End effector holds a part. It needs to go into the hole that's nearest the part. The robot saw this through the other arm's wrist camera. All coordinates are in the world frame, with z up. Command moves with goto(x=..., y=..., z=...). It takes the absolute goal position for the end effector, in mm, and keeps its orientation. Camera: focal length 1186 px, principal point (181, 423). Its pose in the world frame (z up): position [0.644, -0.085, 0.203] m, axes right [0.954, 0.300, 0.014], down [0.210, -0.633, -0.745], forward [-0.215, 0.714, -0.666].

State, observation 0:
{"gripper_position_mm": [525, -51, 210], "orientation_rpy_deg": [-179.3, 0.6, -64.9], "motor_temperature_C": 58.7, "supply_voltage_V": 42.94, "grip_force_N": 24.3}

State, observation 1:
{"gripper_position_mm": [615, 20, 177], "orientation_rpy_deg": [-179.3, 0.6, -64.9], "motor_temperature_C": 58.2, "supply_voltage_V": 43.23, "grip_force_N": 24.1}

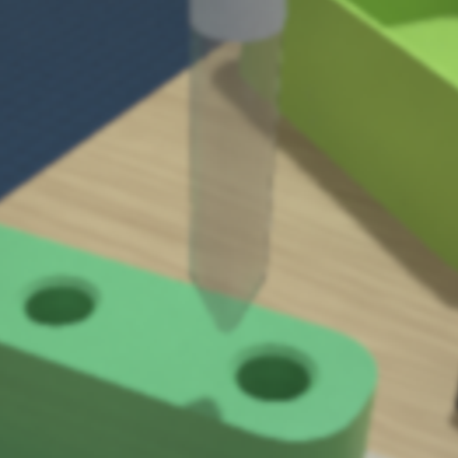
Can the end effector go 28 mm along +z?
goto(x=615, y=20, z=205)
